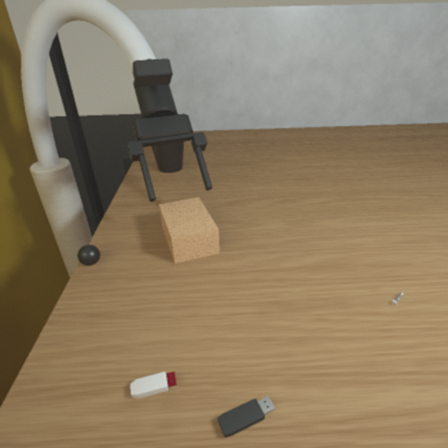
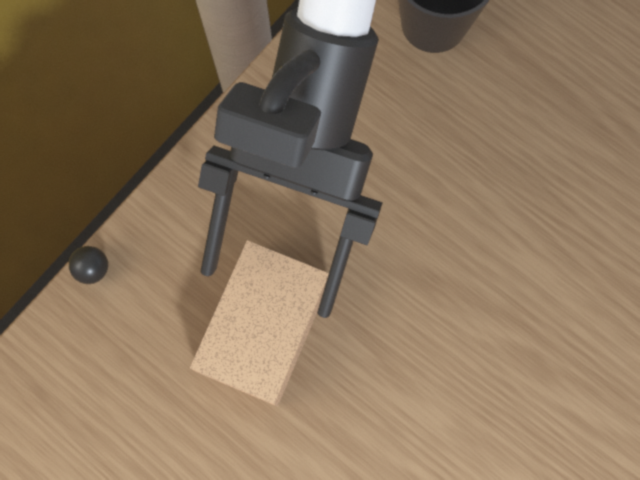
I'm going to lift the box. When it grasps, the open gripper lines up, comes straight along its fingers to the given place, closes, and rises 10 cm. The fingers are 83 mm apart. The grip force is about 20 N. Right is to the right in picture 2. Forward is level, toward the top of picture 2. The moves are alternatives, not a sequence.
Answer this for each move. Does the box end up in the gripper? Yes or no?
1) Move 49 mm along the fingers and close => Yes
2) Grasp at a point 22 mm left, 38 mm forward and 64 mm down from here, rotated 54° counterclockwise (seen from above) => No
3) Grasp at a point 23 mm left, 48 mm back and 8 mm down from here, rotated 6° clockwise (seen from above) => No
